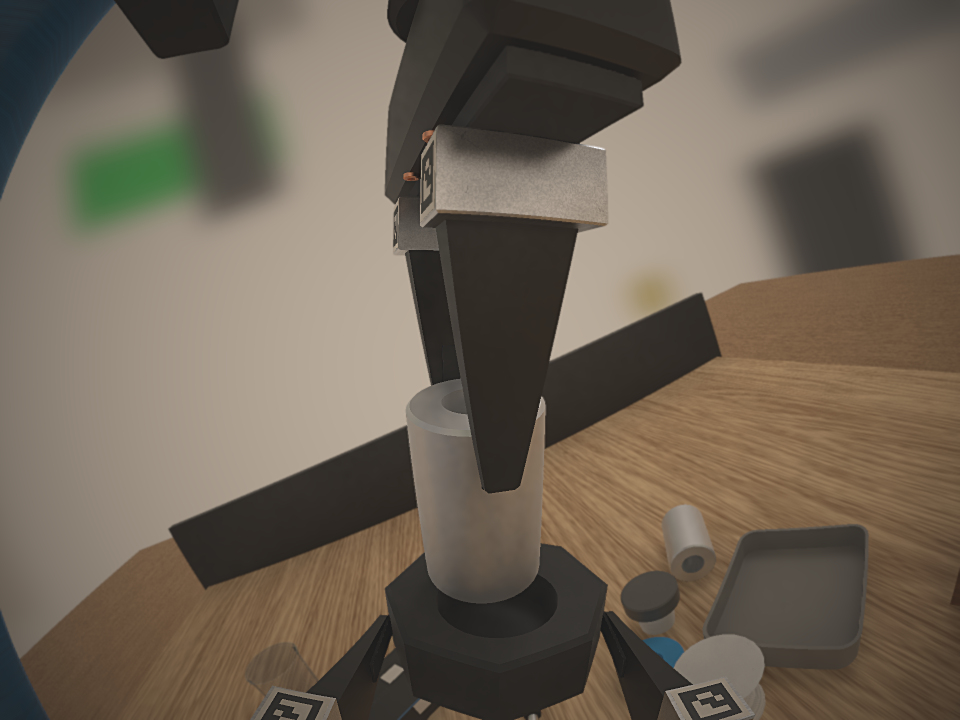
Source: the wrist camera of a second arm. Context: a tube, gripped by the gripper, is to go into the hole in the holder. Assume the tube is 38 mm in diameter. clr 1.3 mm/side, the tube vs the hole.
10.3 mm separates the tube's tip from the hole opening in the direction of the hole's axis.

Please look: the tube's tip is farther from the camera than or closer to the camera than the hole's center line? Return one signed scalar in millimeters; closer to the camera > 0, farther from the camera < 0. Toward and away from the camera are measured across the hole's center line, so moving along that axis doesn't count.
-7.5

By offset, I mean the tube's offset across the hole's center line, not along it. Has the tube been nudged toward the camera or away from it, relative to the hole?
Away from it

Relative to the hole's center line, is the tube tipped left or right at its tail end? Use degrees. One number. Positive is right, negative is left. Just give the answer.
-1

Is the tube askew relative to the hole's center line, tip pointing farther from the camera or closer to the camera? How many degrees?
11 deg farther

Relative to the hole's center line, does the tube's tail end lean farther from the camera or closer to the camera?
closer
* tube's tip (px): (483,561)
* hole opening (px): (497,598)
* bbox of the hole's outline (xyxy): [436, 565, 558, 637]
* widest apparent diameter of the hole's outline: 122 px
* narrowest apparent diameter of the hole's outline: 72 px
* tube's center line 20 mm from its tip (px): (480,517)
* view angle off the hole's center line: 52 deg
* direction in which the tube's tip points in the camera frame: [0.03, 0.95, 0.32]
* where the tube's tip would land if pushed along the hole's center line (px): (483,585)
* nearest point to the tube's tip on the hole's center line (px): (497,573)
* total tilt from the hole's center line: 11 deg
